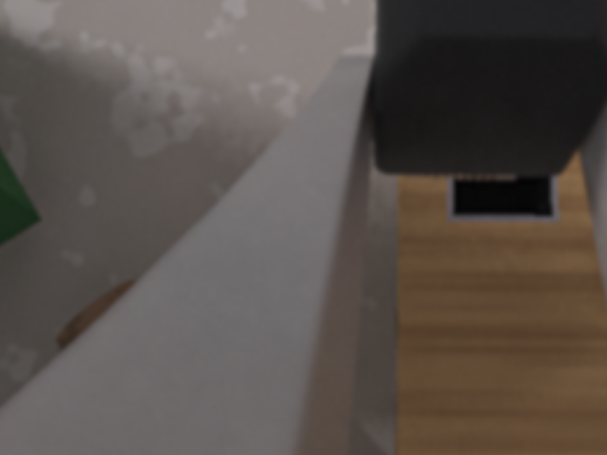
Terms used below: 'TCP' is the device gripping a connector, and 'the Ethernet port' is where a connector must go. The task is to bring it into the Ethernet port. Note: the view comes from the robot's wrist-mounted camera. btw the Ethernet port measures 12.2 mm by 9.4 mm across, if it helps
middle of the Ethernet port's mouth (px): (502,186)
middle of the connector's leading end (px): (459,148)
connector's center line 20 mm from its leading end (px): (473,96)
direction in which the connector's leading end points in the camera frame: [-0.05, 0.34, 0.94]
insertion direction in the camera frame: [-0.05, 0.33, 0.94]

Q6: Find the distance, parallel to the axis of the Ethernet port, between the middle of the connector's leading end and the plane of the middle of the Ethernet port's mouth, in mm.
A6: Unclear from nearly end-on: roughly 7 to 24 mm. A side view would help.
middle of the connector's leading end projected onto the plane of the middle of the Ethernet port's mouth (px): (448,187)
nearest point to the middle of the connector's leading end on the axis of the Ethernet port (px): (520,147)

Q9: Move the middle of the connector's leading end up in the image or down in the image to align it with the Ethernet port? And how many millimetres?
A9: up, 0.1 mm

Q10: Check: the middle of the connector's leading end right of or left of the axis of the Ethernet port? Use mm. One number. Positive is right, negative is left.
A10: -6.6

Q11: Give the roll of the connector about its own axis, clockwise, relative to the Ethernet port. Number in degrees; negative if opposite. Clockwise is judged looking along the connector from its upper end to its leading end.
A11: 0
